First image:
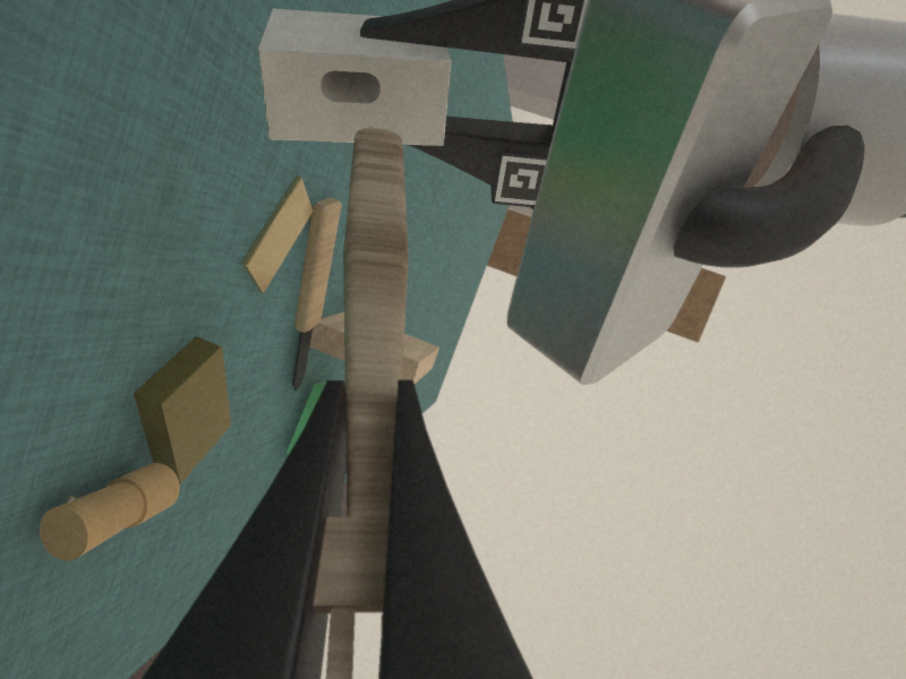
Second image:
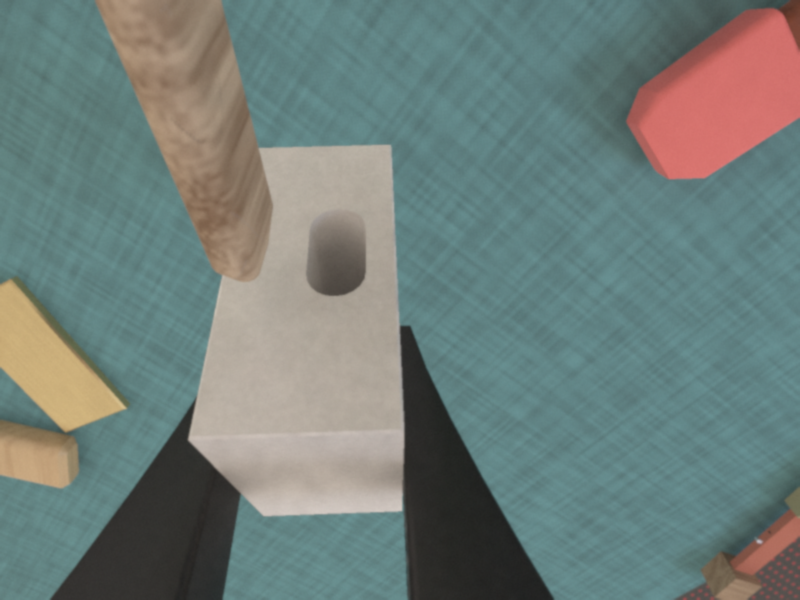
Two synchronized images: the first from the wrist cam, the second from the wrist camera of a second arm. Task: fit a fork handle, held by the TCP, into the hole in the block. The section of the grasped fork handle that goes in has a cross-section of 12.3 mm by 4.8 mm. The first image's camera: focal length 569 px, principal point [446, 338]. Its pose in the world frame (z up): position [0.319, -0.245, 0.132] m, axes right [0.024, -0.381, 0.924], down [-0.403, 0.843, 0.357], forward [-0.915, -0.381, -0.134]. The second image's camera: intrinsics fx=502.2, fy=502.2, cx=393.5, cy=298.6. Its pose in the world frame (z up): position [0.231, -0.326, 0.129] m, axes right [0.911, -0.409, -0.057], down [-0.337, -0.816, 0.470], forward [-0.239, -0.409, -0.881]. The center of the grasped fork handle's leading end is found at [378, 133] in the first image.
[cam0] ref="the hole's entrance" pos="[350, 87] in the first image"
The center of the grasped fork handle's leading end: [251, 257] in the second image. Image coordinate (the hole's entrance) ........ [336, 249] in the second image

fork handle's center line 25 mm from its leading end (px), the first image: [377, 179]
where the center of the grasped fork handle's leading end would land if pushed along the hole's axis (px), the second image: [265, 294]
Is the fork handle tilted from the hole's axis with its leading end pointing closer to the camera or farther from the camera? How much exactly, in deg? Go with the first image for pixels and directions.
0°
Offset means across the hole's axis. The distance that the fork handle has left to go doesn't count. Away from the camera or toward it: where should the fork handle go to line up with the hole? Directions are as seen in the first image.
Toward it
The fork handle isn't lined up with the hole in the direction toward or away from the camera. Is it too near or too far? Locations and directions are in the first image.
Too far
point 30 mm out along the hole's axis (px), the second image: [302, 18]
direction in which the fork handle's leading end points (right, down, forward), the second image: [0.00, 0.61, 0.79]
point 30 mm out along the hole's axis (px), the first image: [350, 138]
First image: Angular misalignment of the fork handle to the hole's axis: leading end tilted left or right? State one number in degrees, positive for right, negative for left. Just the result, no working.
2
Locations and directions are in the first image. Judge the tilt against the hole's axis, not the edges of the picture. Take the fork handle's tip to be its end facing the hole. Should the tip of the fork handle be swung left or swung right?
It should be swung left.
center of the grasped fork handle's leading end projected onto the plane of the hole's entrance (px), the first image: [377, 122]
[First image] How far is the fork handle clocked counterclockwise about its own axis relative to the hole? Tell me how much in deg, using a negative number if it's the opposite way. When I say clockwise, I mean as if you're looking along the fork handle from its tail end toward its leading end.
-5
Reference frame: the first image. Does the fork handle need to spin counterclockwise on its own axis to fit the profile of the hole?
yes
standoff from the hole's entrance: 7.2 mm
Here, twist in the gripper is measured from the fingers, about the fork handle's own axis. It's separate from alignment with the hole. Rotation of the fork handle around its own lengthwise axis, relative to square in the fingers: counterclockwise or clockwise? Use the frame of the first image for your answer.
clockwise
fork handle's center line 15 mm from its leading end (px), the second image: [214, 145]
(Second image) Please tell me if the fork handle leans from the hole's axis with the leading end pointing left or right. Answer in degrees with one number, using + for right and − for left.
-1
